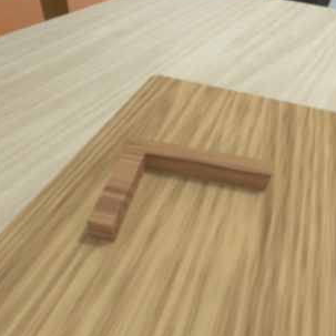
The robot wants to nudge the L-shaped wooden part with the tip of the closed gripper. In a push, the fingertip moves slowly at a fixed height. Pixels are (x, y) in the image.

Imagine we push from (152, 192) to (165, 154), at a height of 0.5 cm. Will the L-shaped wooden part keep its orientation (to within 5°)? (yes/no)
no
